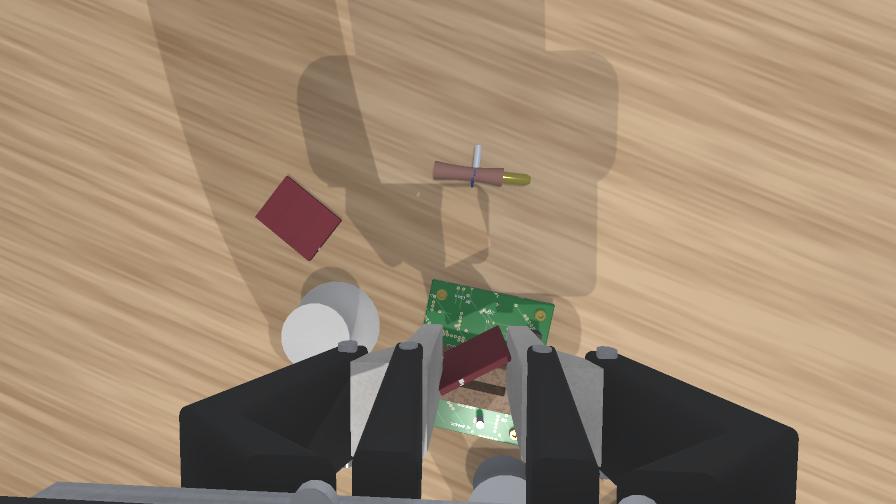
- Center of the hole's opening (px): [473, 385]
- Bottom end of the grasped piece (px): [472, 340]
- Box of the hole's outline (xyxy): [441, 373, 506, 396]
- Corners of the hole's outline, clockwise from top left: [442, 373], [506, 387], [504, 396], [441, 382]
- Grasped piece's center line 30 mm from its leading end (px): [475, 372]
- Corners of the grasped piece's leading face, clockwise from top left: [444, 352], [498, 324], [500, 329], [446, 356]
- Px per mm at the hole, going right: 2.5
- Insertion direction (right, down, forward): [0.05, -0.04, 1.00]
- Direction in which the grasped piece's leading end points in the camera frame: [0.01, -0.06, 1.00]

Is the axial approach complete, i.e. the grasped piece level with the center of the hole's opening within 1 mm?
Yes
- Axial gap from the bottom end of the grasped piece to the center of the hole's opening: 0.5 mm
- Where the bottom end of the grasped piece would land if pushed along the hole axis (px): [472, 340]

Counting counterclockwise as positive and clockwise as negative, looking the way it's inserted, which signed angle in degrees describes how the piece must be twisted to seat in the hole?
-39°

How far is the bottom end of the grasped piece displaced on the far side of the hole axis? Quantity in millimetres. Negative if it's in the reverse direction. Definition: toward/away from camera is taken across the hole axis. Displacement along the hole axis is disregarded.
-18.1

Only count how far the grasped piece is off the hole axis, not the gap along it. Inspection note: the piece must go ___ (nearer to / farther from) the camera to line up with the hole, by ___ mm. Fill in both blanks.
Farther from, 18.1 mm

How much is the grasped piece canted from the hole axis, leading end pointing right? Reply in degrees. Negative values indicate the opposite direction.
-2

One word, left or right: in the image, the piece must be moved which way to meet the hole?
right

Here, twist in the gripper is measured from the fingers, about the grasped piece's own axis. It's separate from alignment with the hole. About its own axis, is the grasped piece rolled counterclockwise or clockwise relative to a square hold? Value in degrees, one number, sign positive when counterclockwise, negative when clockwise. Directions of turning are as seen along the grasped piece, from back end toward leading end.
+28
